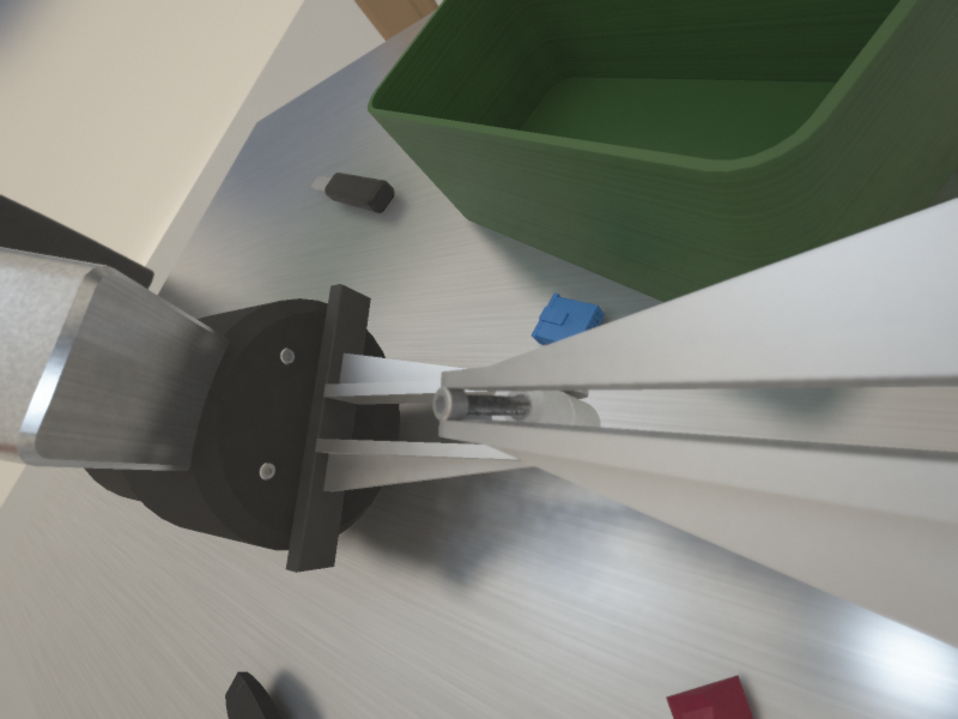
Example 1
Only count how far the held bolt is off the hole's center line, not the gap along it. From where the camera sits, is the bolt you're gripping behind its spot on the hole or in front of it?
In front
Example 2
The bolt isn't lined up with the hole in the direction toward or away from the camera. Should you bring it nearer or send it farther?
Farther
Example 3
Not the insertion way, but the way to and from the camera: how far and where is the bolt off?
2 mm too close to the camera
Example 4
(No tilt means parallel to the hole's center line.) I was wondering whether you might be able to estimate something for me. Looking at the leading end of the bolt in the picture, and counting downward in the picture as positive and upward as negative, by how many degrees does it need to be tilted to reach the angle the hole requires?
+13°
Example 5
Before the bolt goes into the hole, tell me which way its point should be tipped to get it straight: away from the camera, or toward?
Away
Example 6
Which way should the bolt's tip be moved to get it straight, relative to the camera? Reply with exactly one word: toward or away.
away
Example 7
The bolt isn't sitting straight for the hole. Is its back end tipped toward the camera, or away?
Away
